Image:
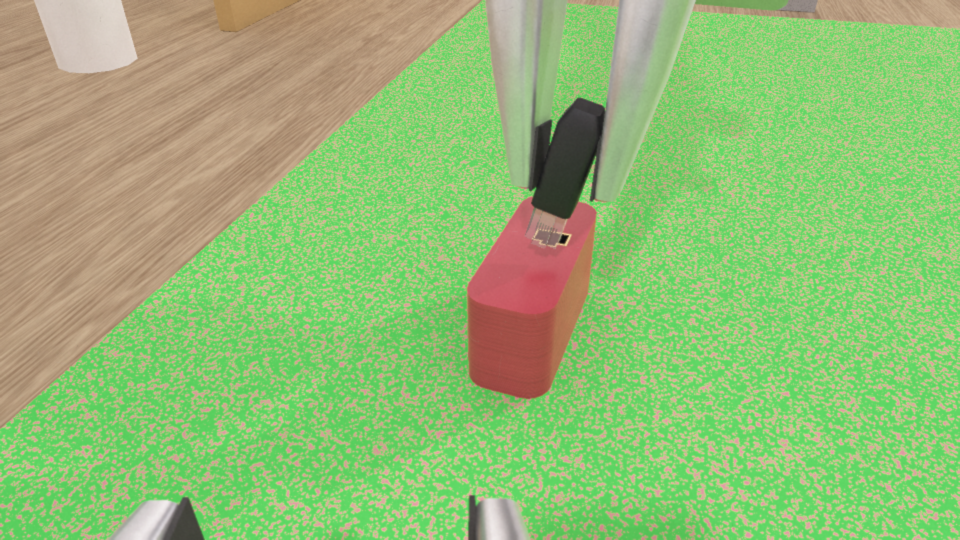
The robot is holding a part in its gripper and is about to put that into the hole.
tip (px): (542, 238)
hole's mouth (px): (551, 237)
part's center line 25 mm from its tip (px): (562, 179)
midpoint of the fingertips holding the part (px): (566, 190)
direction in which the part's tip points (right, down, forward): [-0.22, 0.76, 0.62]
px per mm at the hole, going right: 2.7
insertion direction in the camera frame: [0.01, 0.82, 0.58]
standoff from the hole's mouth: 0.8 cm
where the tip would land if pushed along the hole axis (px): (540, 256)
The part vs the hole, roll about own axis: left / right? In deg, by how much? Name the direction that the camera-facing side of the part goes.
0 degrees
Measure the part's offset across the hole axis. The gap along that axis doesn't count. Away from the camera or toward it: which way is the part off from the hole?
toward
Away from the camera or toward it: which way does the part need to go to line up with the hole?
away
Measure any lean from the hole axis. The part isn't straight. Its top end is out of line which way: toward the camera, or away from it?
toward
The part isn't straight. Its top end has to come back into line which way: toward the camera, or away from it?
away
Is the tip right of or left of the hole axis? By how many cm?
0.4 cm left
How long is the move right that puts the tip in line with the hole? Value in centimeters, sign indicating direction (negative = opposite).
+0.4
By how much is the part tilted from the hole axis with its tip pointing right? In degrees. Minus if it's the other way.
-13
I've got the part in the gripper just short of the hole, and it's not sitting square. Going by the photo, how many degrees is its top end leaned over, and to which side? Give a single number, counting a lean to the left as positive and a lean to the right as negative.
-13°
